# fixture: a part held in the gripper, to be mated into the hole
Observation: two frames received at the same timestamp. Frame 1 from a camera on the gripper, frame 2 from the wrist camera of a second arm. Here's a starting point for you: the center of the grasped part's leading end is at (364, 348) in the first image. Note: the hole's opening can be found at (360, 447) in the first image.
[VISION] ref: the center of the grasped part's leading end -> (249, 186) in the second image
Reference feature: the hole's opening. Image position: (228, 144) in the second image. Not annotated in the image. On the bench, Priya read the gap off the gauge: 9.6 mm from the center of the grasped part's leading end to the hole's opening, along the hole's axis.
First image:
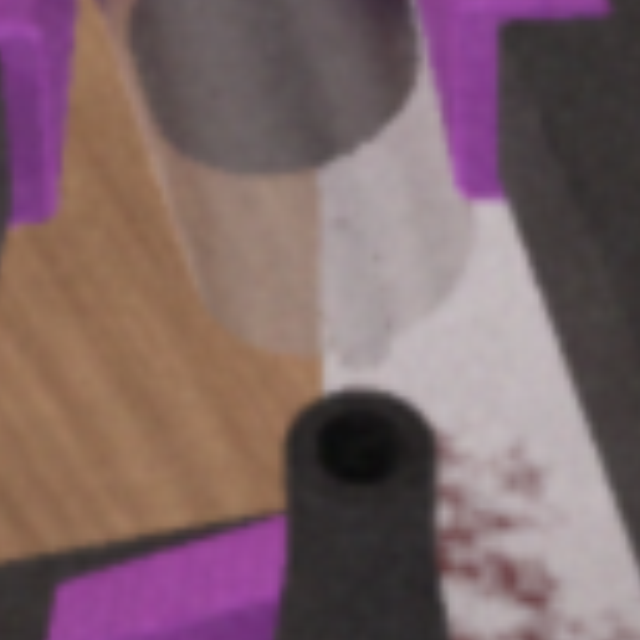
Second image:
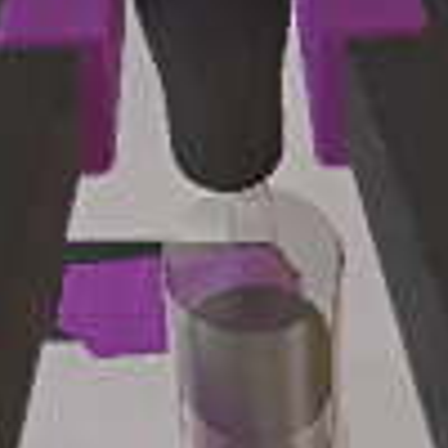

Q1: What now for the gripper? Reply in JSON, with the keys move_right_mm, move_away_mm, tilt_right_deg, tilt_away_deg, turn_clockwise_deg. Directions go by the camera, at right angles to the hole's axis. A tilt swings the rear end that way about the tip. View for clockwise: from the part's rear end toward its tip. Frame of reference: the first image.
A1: {"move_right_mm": -0.4, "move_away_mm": -1.9, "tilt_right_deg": 10, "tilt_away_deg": 0, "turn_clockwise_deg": 0}
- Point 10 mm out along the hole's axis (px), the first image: (359, 365)
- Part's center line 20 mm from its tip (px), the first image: (313, 172)
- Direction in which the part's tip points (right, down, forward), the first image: [0.22, 0.72, 0.66]
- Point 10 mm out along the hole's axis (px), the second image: (232, 190)
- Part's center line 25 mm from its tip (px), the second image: (254, 321)
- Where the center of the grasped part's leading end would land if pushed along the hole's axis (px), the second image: (246, 141)
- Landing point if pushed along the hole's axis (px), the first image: (364, 427)
